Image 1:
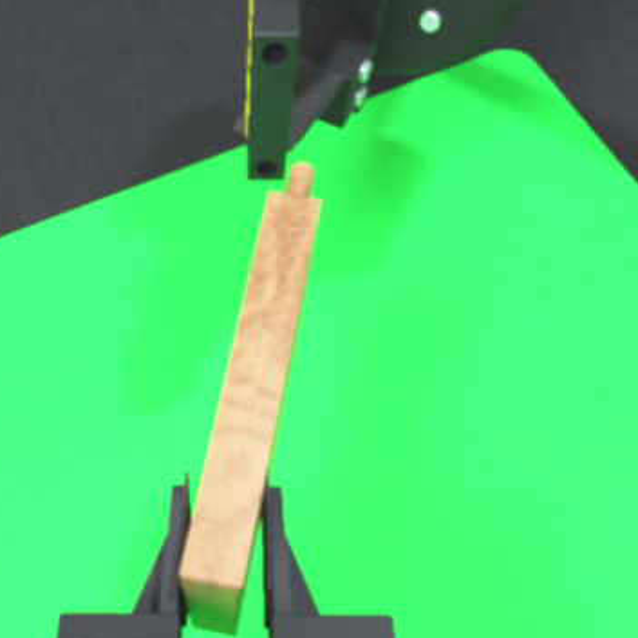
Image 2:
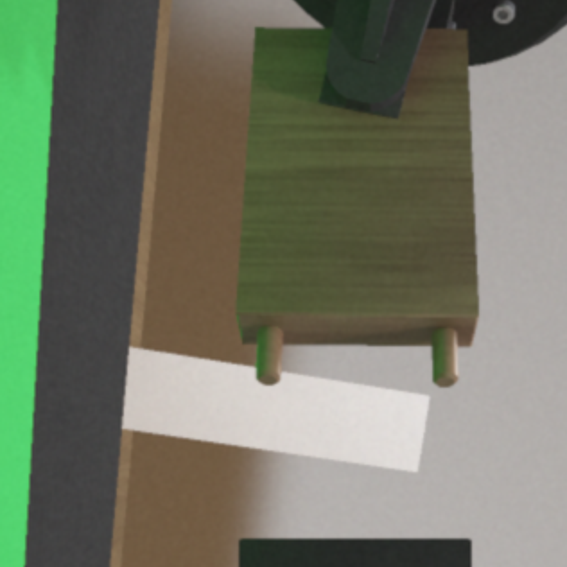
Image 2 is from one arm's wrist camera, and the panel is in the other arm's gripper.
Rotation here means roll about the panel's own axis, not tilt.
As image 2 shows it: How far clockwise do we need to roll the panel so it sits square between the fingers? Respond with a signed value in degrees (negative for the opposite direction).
0.1

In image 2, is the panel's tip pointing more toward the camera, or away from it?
toward

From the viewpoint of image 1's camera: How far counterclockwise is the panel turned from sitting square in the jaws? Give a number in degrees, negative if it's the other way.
-0.1
